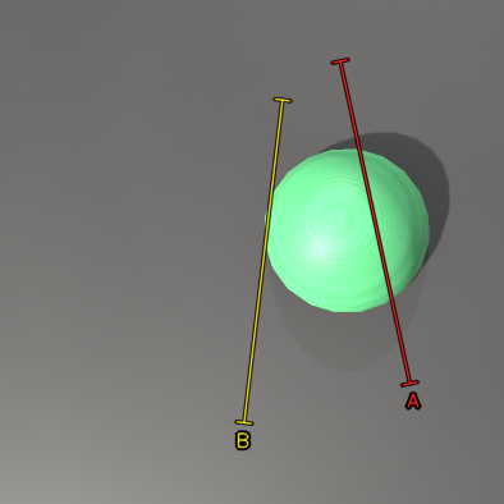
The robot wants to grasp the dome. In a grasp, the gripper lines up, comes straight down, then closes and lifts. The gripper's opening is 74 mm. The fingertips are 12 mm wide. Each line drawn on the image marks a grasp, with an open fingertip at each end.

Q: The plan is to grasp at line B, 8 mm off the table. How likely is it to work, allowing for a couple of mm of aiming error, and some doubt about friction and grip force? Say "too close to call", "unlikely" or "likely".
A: unlikely
